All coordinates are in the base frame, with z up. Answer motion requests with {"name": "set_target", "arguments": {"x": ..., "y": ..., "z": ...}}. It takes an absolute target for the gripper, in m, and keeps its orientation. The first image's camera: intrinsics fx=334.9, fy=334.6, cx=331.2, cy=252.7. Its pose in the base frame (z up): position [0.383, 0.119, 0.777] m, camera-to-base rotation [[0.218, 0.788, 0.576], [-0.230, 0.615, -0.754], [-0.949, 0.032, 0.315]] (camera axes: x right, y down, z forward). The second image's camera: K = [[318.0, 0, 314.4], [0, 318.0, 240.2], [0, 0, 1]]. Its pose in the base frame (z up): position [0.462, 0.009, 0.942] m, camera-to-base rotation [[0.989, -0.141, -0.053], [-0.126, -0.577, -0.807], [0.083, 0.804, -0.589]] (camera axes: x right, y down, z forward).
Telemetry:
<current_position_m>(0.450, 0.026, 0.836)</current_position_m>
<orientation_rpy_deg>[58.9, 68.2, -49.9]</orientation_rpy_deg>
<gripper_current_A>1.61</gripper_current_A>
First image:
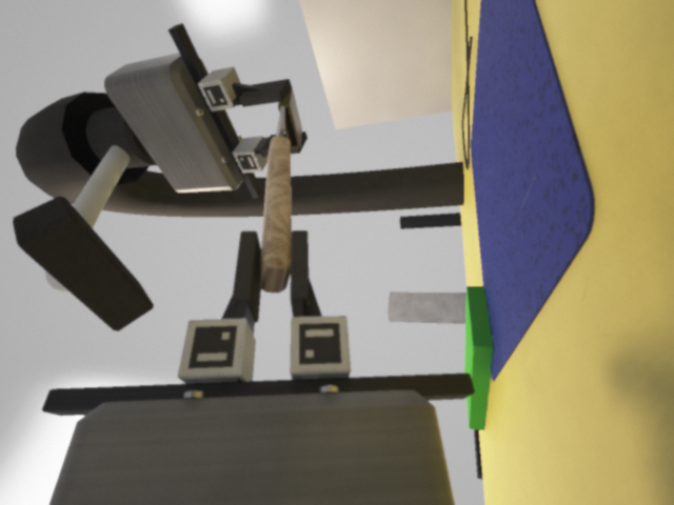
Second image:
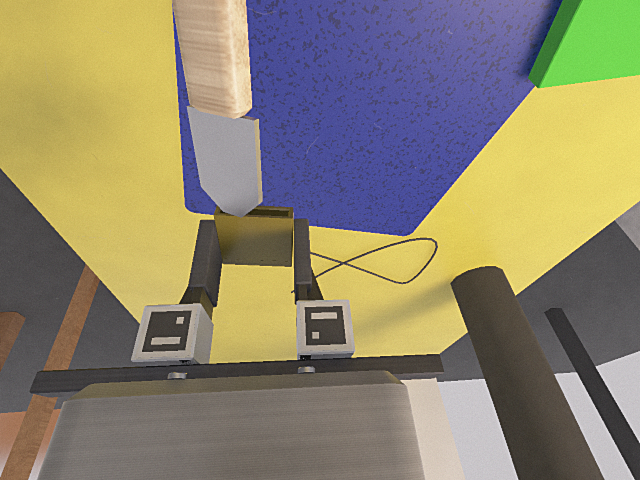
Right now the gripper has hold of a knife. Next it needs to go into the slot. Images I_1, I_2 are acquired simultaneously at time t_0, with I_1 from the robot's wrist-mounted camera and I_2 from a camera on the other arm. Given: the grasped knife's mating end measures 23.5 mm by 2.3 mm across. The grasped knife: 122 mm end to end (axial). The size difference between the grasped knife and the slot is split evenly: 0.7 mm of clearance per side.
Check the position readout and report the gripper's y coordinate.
0.026

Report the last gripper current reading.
1.61 A

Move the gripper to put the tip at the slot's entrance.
{"name": "set_target", "arguments": {"x": 0.456, "y": 0.022, "z": 0.833}}

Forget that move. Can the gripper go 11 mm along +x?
{"name": "set_target", "arguments": {"x": 0.461, "y": 0.026, "z": 0.836}}
